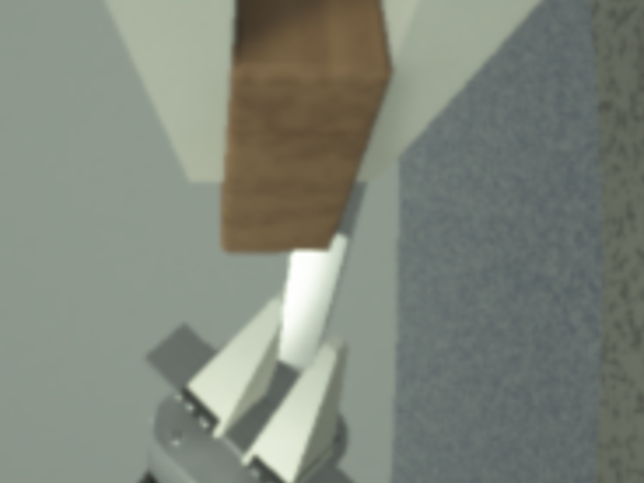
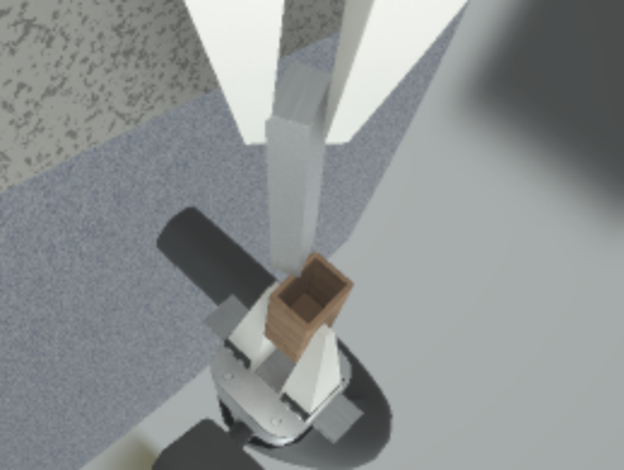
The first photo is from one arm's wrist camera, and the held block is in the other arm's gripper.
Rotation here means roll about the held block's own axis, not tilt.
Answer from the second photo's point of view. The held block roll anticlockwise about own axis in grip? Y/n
no

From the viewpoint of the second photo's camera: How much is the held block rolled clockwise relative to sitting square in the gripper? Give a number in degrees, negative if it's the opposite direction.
+23.8
